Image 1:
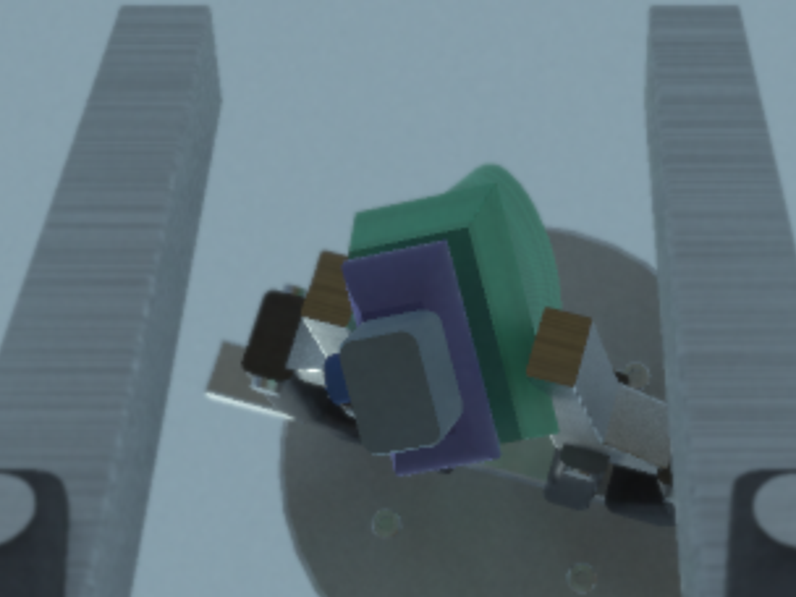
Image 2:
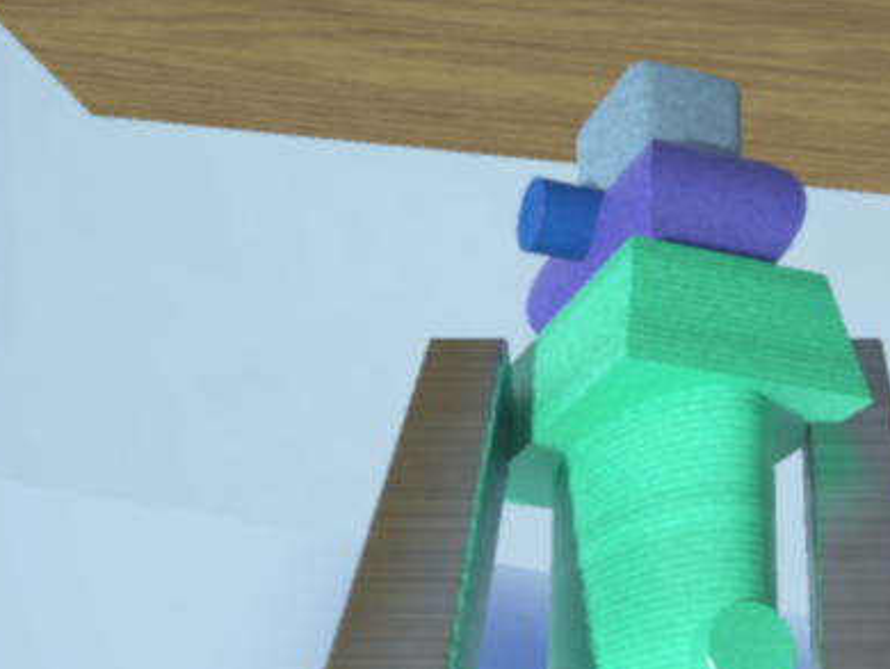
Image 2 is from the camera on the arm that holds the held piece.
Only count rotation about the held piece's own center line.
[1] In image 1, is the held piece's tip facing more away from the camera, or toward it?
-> Toward
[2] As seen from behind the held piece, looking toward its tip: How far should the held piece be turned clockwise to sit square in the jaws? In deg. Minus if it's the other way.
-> -26
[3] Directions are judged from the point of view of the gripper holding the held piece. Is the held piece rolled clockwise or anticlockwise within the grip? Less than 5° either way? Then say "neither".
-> Clockwise
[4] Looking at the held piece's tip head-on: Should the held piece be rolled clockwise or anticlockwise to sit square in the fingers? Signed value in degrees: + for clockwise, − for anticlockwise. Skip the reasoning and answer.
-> +26
